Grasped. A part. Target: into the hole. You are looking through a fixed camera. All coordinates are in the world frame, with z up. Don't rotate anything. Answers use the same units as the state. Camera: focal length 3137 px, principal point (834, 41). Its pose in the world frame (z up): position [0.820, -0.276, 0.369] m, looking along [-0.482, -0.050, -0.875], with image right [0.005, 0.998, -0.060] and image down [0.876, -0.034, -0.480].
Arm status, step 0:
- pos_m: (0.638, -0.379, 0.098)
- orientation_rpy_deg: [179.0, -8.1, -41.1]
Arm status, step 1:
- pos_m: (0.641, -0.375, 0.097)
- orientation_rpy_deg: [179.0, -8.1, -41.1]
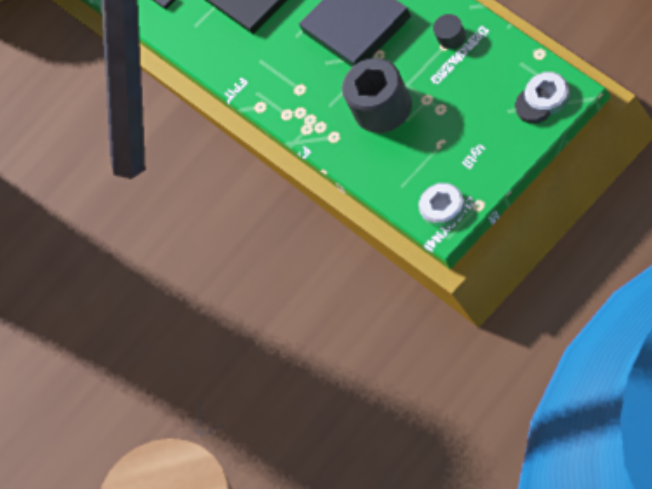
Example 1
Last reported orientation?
[179.0, -8.1, -41.1]
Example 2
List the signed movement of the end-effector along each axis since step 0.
(0.003, 0.004, -0.001)
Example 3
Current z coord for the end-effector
0.097
